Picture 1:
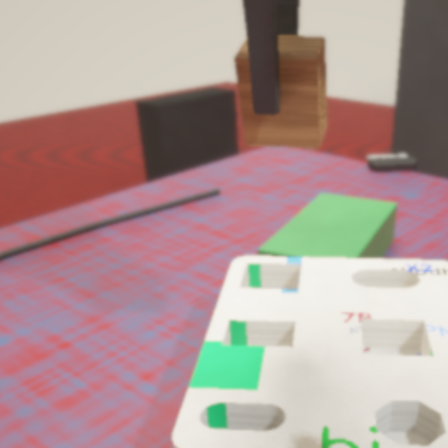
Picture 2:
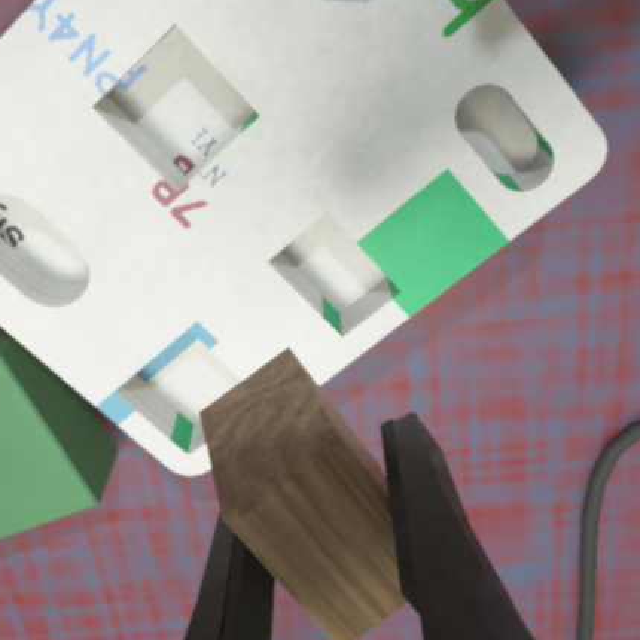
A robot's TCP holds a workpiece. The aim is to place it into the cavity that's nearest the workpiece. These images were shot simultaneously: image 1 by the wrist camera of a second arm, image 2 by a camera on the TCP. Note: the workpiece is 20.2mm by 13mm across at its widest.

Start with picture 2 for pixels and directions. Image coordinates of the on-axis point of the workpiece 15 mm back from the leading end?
[319, 500]

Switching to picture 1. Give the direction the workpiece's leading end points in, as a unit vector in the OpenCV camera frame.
[0.05, 0.69, 0.72]

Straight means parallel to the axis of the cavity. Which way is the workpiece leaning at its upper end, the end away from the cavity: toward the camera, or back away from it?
Toward the camera

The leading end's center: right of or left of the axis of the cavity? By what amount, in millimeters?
9.7 mm right

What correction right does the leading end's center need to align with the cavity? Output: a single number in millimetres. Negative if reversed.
-9.7

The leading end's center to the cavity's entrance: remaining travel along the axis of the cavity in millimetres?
62.1 mm

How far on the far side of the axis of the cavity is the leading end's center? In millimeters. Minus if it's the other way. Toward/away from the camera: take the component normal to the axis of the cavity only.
+0.9

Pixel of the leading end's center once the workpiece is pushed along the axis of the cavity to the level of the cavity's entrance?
[289, 330]

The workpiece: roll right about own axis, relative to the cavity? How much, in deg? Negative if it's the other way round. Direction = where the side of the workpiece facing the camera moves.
-8

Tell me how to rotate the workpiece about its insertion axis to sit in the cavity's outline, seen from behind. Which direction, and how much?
Counterclockwise, 8 degrees

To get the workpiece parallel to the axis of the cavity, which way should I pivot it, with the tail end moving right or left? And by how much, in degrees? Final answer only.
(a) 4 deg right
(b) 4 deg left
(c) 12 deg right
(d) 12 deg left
a

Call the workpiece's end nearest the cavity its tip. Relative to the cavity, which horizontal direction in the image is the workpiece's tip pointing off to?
Right

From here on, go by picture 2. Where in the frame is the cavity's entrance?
[334, 277]

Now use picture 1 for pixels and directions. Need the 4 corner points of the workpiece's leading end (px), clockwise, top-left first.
[259, 125], [324, 127], [317, 149], [249, 145]

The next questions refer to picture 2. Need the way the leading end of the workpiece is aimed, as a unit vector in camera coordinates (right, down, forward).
[-0.21, -0.27, 0.94]

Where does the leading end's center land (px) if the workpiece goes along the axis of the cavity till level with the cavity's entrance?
[295, 249]

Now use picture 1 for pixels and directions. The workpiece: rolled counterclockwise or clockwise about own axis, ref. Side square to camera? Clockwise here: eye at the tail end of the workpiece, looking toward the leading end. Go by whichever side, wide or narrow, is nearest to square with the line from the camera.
Clockwise

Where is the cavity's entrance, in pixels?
[259, 332]

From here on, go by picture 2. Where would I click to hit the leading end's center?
[290, 435]

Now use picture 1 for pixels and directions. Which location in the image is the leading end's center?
[287, 136]

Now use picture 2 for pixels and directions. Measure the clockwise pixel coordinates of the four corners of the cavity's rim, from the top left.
[267, 261], [326, 211], [401, 292], [342, 338]

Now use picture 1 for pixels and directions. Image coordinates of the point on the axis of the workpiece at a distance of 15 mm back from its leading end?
[283, 81]

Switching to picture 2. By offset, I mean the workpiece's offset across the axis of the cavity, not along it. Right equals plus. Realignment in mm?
7.5 mm

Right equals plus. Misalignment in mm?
-7.5 mm
